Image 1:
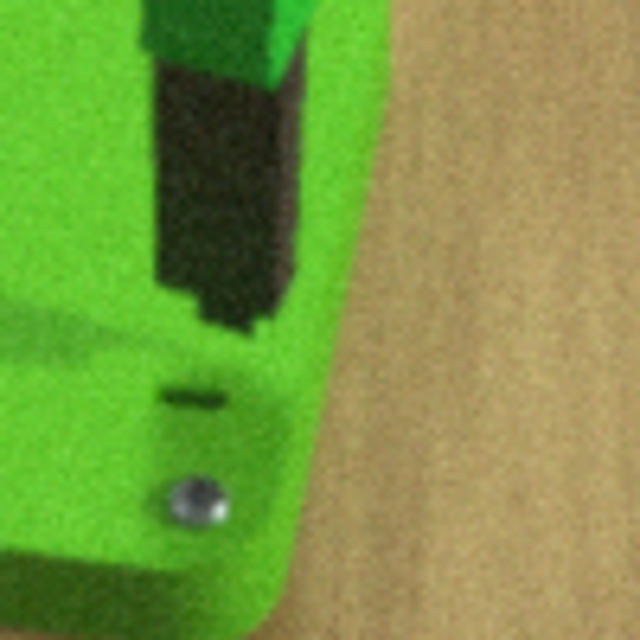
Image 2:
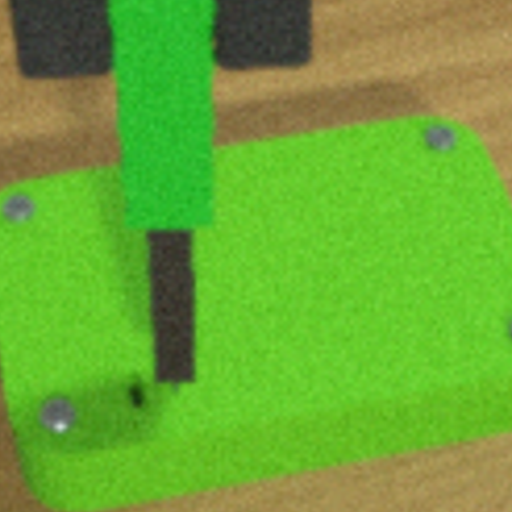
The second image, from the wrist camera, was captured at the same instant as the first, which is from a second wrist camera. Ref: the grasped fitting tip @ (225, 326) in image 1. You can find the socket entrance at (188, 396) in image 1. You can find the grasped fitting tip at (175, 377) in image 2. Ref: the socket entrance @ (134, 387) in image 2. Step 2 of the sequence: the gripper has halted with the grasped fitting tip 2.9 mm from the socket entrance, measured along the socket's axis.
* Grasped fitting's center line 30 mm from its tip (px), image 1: (229, 39)
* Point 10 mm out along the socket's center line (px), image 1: (179, 312)
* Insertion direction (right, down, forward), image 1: [0.06, 0.59, 0.80]
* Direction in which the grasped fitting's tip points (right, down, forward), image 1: [0.00, 0.59, 0.81]
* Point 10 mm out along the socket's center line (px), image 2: (129, 331)
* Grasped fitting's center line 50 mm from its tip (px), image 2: (163, 54)
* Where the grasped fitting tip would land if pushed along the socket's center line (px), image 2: (176, 393)
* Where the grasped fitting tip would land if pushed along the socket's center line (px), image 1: (227, 350)

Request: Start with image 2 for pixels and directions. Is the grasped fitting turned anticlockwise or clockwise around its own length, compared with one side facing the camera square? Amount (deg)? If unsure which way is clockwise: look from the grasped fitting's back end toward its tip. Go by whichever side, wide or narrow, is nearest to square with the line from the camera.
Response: Can't tell exactly from this view: somewhere between 15 deg clockwise and 16 deg anticlockwise. A closer look or another angle would help.

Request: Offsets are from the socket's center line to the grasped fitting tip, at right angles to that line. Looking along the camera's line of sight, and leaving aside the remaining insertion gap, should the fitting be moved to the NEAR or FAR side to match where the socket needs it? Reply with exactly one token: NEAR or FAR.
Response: FAR

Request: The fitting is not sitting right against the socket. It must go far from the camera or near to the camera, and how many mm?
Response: Far from the camera, by 1.4 mm.

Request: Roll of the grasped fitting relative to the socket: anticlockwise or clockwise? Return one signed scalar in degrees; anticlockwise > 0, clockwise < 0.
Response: -10

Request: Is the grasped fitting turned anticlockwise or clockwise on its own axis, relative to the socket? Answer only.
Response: Clockwise

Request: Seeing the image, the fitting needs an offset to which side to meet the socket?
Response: The left
